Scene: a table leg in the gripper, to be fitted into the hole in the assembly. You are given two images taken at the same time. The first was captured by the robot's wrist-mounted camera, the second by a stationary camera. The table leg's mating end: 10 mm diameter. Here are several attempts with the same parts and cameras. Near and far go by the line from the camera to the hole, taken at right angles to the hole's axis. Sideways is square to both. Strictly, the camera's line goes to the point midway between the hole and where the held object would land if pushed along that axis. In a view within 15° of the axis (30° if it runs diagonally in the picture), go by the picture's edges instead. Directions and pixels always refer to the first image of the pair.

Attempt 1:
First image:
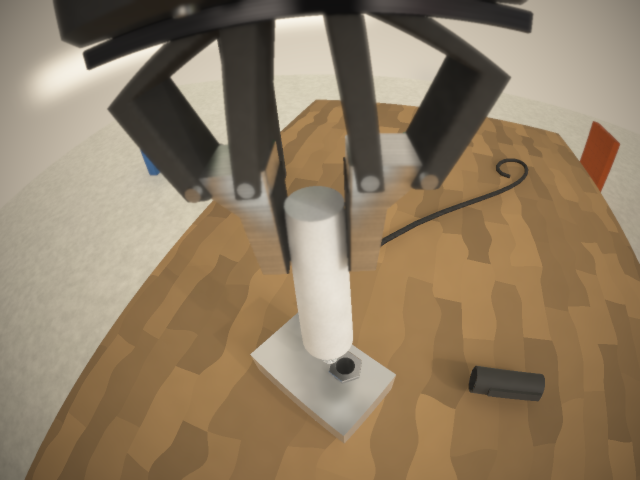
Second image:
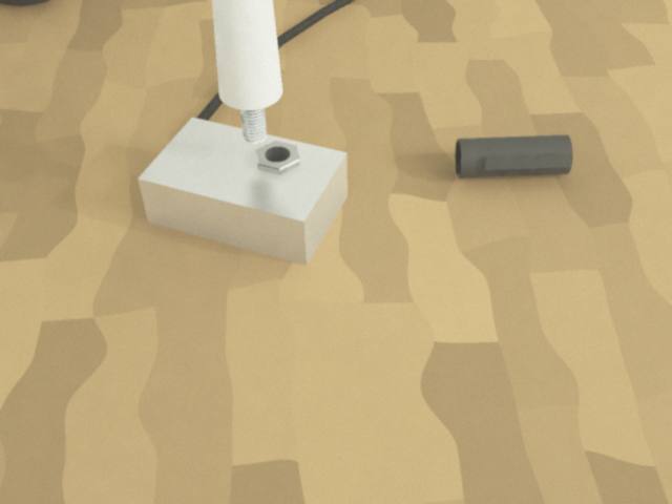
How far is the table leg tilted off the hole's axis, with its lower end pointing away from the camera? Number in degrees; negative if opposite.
1
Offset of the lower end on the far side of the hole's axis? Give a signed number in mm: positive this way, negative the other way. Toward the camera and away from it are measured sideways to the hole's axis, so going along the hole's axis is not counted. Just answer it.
2.3
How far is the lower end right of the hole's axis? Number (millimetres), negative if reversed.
-8.3
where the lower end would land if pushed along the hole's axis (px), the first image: (330, 363)
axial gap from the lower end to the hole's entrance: 10.0 mm

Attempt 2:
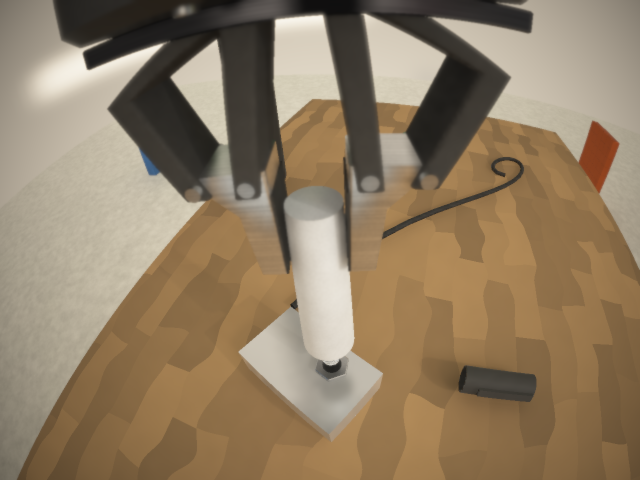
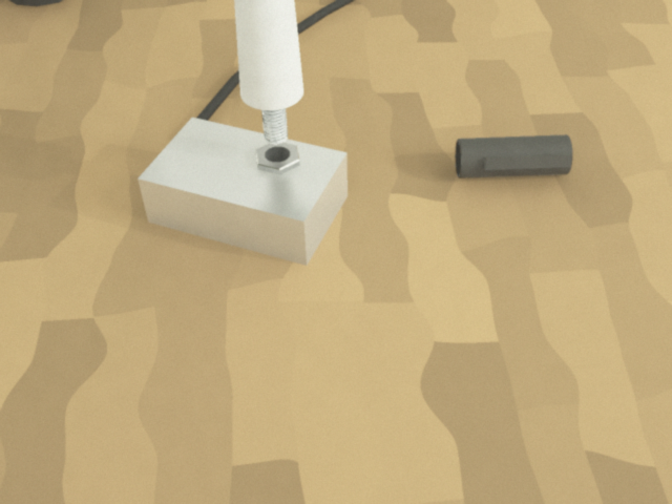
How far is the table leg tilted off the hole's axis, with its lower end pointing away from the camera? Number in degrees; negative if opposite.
0
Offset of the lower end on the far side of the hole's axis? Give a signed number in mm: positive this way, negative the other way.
0.0
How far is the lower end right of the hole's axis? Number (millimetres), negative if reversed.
0.0
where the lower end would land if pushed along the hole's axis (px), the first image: (331, 364)
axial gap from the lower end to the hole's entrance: 8.7 mm

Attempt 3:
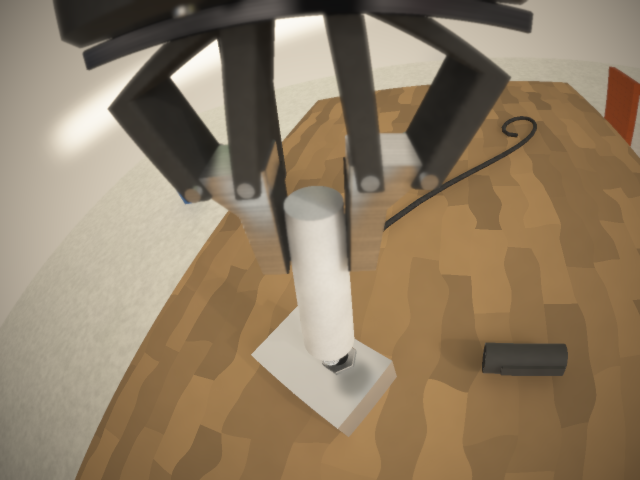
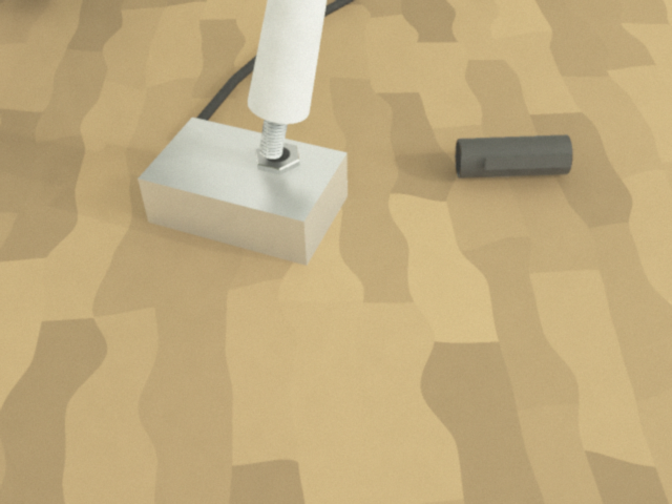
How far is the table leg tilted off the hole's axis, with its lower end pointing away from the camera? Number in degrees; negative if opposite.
6
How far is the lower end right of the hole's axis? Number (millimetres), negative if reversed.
-3.9
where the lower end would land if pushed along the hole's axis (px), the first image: (332, 360)
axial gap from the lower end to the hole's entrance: 3.2 mm

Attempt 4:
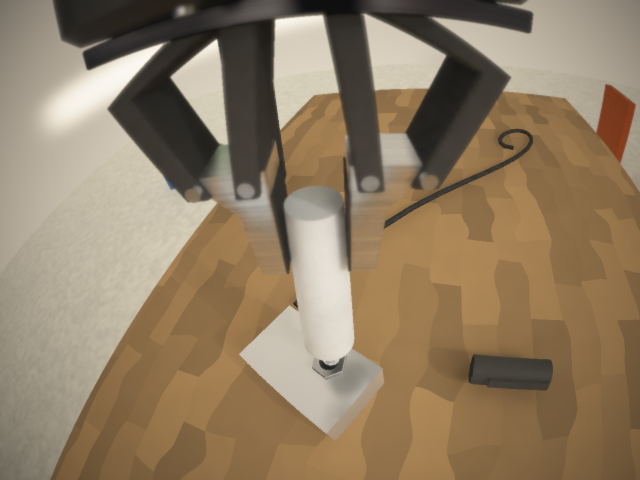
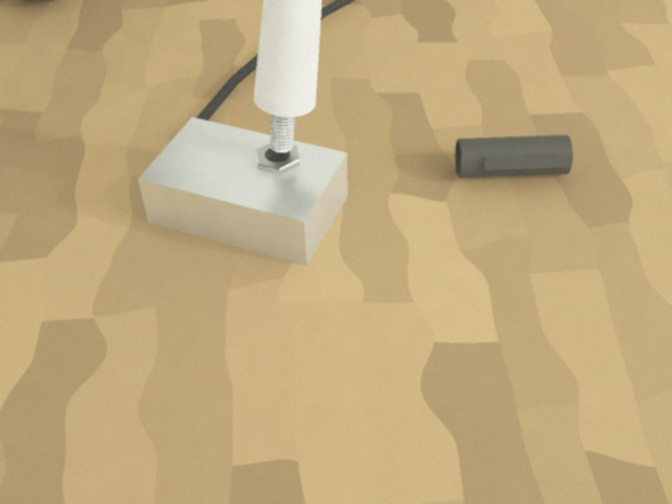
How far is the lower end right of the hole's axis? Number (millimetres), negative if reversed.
2.0
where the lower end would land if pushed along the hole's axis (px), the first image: (332, 360)
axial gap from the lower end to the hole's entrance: 3.3 mm
